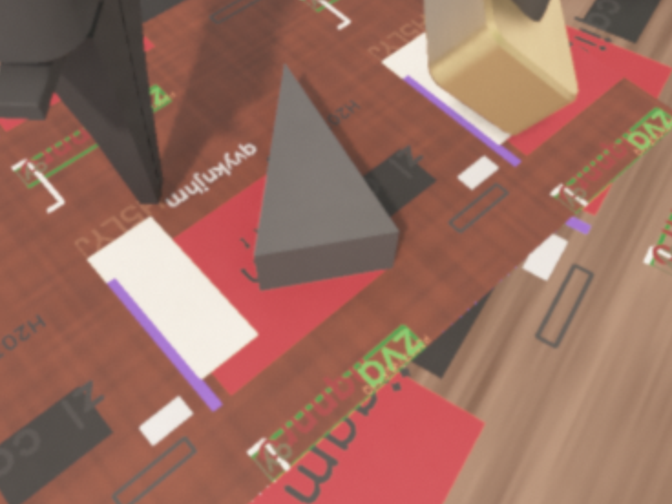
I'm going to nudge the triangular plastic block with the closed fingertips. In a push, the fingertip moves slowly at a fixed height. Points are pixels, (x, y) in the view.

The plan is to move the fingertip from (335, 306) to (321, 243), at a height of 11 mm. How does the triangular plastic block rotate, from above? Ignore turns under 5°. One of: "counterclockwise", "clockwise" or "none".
none
